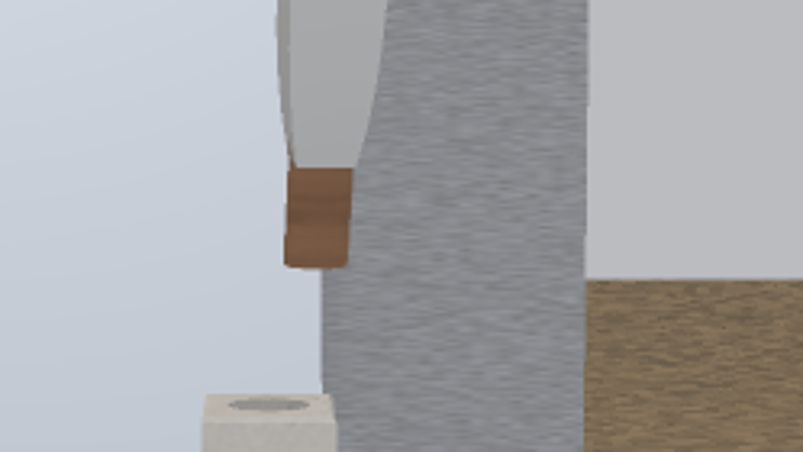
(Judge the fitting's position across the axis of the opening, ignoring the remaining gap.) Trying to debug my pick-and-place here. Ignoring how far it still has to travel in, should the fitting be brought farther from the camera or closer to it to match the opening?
Closer
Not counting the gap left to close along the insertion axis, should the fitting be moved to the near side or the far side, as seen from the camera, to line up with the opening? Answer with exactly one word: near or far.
near
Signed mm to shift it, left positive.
4.5 mm
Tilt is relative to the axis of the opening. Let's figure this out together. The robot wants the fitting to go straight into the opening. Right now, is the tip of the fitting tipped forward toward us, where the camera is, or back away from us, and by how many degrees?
Back away from us, 6 degrees.
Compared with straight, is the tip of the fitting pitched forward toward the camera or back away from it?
The tip is pitched back away from the camera.
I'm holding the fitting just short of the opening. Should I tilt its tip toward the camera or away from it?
Toward the camera.
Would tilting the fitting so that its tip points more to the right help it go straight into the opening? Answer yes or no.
yes
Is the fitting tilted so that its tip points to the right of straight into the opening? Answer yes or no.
no
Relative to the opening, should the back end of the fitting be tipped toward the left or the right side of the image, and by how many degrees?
Toward the left side, 3 degrees
